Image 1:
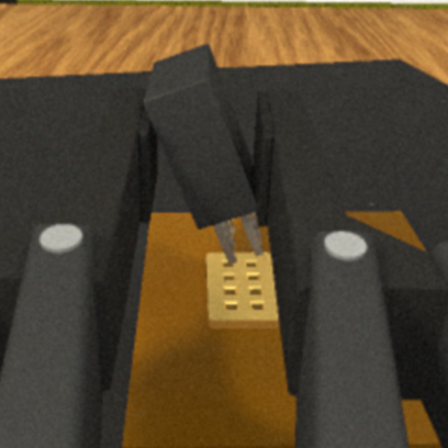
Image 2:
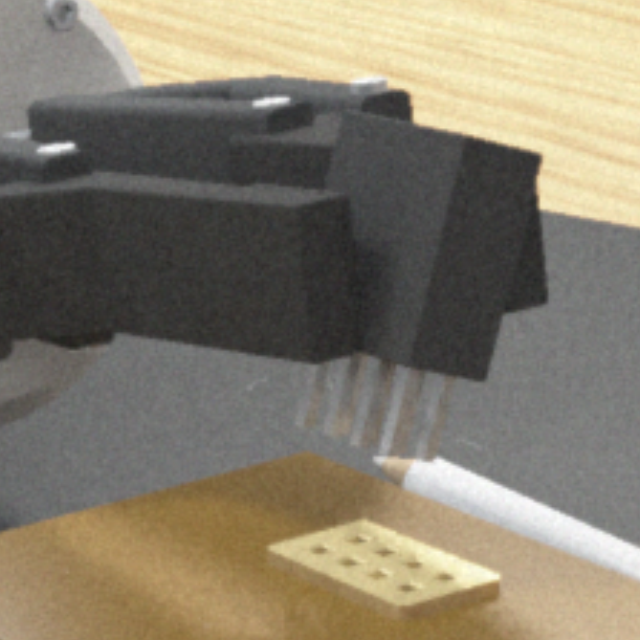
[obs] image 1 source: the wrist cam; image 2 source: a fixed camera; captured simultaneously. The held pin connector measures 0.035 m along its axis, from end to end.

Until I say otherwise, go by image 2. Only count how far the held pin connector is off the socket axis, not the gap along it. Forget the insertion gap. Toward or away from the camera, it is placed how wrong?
Too far away from the camera
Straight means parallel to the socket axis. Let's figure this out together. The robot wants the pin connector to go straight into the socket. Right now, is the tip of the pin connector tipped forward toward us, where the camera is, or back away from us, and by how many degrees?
Forward toward us, 14 degrees.
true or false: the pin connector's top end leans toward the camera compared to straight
false
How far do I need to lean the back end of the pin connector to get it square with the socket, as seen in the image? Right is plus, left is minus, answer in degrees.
-15°
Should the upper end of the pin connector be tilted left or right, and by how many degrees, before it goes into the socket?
Left, 15 degrees
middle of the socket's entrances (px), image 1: x=242, y=283
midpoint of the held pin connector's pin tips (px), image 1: x=244, y=235
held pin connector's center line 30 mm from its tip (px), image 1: x=189, y=96
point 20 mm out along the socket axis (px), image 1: x=244, y=195
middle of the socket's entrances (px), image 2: x=381, y=561
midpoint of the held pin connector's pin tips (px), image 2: x=363, y=443
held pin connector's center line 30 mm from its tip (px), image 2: x=430, y=178
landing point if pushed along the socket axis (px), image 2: x=365, y=554
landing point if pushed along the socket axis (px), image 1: x=242, y=292
